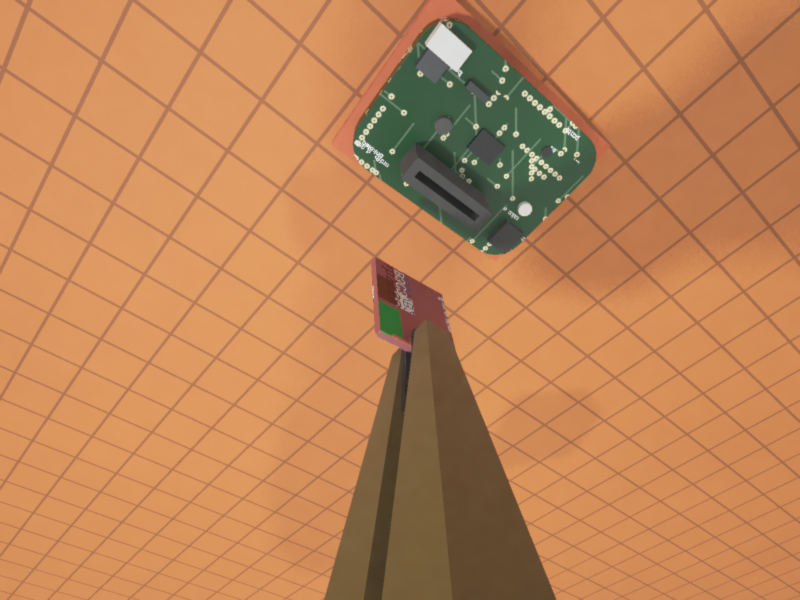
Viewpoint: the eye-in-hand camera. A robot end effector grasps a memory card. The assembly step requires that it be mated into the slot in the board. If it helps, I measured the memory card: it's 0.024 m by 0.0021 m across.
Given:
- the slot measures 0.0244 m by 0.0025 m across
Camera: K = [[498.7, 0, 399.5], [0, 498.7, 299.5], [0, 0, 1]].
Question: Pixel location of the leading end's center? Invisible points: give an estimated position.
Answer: [407, 278]
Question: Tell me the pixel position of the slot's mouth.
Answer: [447, 196]
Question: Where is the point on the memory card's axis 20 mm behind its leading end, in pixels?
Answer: [414, 322]
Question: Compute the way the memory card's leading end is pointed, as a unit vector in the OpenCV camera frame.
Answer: [-0.08, -0.60, 0.80]
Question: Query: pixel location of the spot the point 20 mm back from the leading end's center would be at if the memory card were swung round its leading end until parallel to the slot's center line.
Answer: [410, 320]
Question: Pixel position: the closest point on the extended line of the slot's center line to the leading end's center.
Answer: [456, 229]
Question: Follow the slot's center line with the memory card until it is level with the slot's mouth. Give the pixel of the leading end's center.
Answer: [404, 242]
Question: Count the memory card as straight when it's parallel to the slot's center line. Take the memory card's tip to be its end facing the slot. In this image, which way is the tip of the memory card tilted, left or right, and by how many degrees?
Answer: Left, 3 degrees
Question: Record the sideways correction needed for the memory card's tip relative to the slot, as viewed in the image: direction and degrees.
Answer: Right, 3°
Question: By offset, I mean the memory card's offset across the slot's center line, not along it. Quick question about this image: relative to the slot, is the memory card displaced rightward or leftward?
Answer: It's displaced leftward.
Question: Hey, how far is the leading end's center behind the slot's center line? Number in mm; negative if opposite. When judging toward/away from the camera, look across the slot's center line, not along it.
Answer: 13.3
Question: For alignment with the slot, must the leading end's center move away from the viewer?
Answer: No
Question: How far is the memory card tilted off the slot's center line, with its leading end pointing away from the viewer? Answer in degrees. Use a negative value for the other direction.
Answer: -2
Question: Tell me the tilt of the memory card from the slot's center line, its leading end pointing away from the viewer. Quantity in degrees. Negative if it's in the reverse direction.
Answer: -2
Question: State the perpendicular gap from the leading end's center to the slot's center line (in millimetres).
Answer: 20.4 mm
